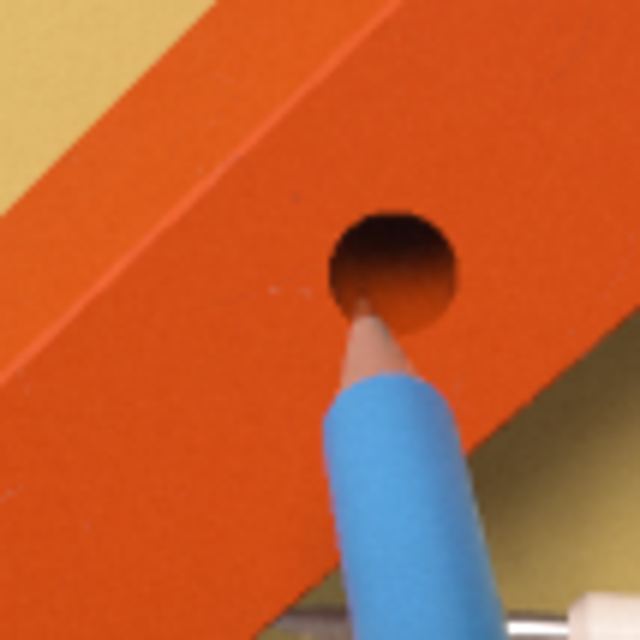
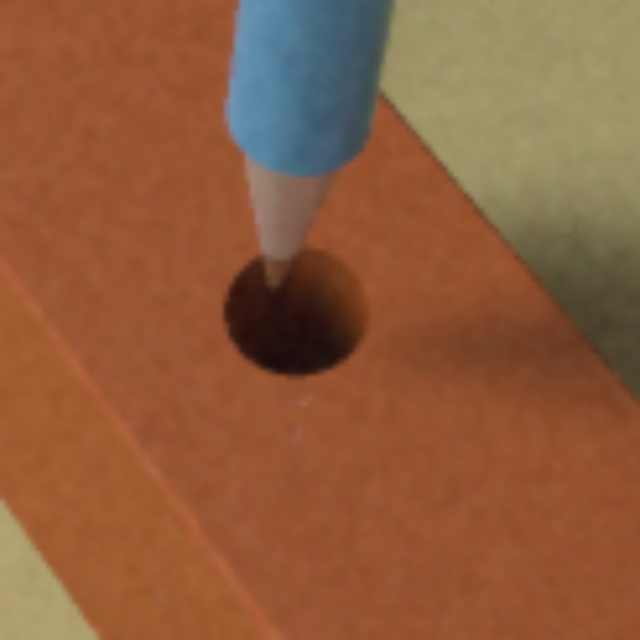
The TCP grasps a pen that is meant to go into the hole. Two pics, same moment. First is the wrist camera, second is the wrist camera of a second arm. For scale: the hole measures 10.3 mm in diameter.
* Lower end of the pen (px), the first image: (362, 304)
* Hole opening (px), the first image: (393, 274)
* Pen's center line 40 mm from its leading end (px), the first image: (421, 591)
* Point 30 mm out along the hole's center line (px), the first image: (403, 433)
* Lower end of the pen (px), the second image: (274, 281)
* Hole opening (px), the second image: (296, 310)
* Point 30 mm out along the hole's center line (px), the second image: (292, 92)
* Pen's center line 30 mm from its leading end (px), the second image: (313, 23)
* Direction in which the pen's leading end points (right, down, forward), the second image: [-0.09, 0.60, 0.79]
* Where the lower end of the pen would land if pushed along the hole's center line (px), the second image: (276, 340)
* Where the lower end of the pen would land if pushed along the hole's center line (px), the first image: (361, 261)
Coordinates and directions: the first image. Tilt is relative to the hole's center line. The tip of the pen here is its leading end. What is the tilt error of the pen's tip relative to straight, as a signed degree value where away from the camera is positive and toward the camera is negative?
-5°
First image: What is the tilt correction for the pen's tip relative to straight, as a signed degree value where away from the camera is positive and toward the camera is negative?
+5°
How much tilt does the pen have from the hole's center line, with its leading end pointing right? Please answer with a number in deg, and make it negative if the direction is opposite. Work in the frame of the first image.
-4
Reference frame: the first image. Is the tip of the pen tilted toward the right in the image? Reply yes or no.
no
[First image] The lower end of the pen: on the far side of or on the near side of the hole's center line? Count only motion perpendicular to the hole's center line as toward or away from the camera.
Near side
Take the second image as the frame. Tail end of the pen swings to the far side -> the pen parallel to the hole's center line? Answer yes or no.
No
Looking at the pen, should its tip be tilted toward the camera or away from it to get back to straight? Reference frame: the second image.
away
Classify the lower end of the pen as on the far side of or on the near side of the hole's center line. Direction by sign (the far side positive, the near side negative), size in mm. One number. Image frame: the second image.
-2
